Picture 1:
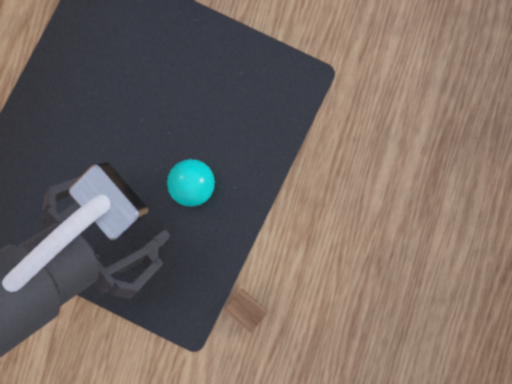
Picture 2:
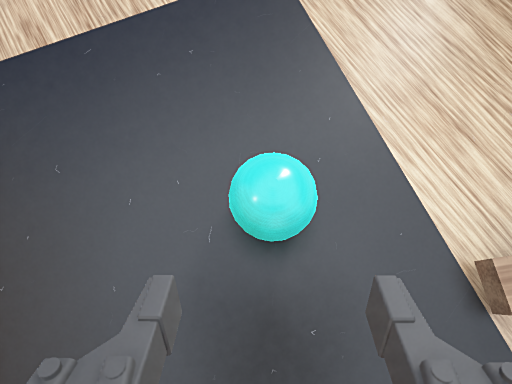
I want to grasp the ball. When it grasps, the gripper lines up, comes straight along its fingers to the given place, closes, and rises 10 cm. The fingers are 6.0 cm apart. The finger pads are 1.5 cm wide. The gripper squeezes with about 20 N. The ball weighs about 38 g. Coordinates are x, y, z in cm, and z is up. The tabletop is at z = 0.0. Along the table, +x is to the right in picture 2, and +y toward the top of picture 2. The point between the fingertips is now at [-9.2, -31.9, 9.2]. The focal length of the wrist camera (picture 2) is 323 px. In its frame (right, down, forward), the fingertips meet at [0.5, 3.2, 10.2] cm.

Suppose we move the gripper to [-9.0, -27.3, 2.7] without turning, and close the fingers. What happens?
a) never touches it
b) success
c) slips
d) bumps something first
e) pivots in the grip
b

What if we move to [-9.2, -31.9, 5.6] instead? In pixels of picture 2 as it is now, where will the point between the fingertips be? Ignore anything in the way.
[271, 294]

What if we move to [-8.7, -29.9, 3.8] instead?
[279, 252]
